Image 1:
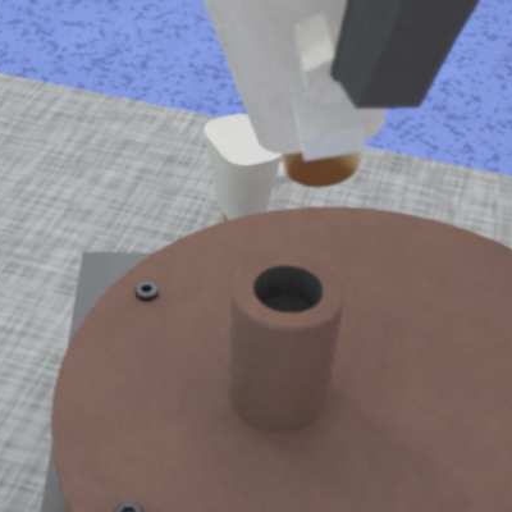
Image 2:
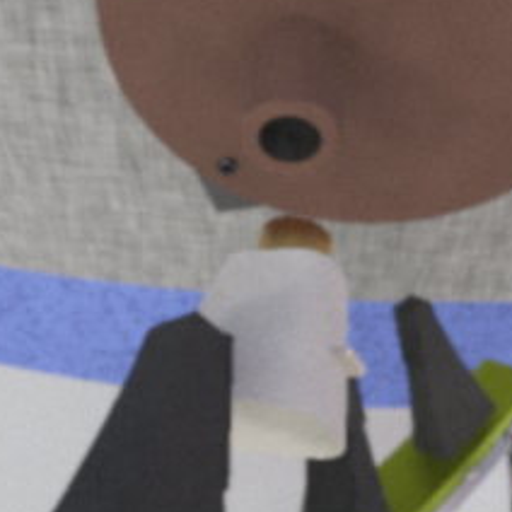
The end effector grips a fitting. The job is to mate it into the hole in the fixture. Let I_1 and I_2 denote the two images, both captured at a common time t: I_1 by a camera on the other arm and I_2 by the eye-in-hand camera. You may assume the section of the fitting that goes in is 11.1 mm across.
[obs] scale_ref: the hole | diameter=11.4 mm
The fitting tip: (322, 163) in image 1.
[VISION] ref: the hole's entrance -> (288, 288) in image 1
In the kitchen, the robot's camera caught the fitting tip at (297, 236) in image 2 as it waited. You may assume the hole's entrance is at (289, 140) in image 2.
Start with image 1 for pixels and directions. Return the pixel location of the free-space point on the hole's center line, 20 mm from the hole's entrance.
(298, 184)
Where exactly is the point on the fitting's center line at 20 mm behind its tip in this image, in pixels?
(309, 30)
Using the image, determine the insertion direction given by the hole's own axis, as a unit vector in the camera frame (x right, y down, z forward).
[-0.05, 0.66, 0.75]
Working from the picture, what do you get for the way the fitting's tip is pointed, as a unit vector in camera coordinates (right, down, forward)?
[0.13, 0.63, 0.76]
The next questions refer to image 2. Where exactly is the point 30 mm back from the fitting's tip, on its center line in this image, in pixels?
(244, 415)
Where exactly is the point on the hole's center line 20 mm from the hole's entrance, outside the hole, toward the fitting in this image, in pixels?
(280, 226)
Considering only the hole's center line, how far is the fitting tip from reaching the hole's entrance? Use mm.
23.2 mm
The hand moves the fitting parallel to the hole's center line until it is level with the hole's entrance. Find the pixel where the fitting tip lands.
(306, 134)
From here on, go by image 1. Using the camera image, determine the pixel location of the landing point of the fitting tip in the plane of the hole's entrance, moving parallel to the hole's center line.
(307, 286)
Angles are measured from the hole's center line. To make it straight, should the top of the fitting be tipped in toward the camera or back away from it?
It should be tipped 3 degrees back away from the camera.
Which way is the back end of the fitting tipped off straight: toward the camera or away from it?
The back end is tipped toward the camera.
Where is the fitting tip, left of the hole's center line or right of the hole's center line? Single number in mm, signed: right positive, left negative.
+3.1
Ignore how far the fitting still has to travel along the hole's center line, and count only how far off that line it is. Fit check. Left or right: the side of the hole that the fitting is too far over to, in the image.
Right
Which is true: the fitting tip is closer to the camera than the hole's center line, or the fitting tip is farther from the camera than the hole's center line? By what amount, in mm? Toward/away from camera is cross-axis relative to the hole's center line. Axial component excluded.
farther, 1.0 mm
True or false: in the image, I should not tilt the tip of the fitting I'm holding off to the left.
False
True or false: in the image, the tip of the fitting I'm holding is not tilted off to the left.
True
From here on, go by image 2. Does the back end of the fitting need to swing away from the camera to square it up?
No
